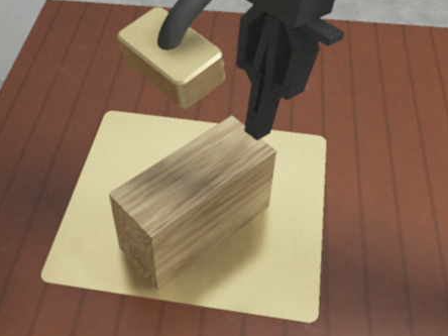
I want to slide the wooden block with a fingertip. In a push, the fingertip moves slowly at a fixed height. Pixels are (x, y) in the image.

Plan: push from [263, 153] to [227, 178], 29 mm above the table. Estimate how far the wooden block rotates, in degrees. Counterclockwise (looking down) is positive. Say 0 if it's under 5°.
0
